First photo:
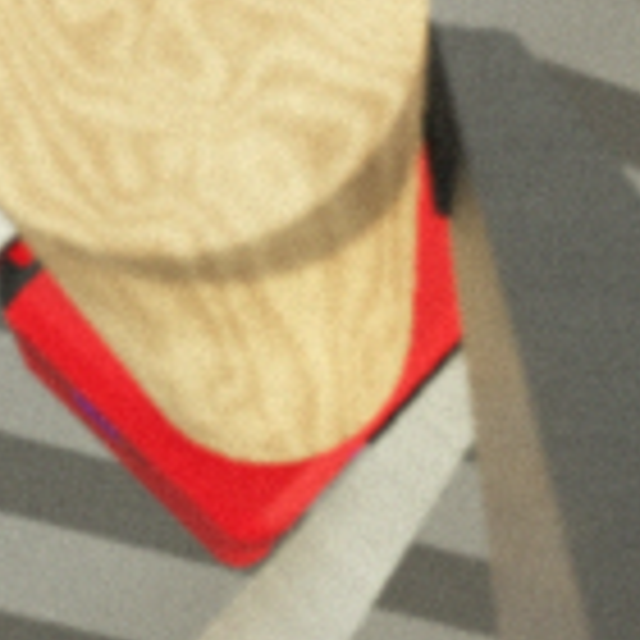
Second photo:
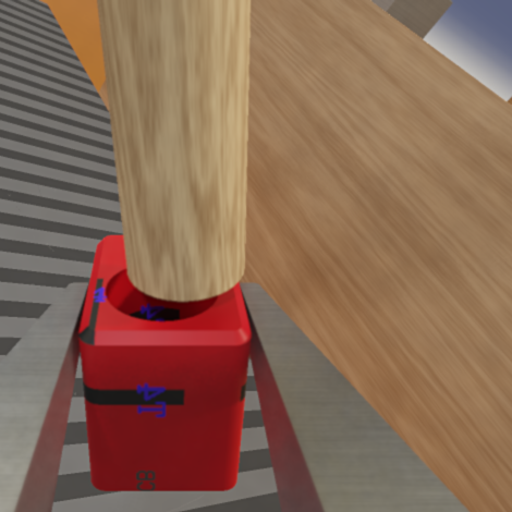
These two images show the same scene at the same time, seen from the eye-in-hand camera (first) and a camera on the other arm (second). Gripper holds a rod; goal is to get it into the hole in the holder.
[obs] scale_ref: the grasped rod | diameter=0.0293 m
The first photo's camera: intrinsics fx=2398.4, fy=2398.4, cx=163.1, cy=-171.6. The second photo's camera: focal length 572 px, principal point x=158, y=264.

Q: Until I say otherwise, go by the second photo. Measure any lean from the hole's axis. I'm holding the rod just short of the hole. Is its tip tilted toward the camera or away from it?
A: Away from the camera.

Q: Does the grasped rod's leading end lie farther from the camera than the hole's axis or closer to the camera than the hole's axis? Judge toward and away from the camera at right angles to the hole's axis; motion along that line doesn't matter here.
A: Closer

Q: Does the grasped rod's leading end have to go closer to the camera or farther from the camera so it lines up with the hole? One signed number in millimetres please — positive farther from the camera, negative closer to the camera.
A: +2.8

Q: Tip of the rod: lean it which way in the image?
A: Left

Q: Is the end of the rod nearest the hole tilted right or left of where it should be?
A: right

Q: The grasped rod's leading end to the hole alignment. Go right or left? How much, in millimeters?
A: Left, 6.0 mm

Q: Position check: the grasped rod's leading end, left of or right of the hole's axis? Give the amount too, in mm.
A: Right, 6.0 mm
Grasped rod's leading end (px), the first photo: x=269, y=317
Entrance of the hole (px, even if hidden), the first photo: x=244, y=271
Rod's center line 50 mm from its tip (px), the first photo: x=240, y=230
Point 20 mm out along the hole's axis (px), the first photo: x=251, y=237
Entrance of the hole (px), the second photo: x=162, y=289
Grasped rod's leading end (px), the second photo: x=185, y=265
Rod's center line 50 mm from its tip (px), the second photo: x=176, y=60
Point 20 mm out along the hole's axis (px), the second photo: x=162, y=219
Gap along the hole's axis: 8.6 mm
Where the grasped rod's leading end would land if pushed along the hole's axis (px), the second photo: x=184, y=295
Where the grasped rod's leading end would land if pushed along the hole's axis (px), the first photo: x=265, y=329
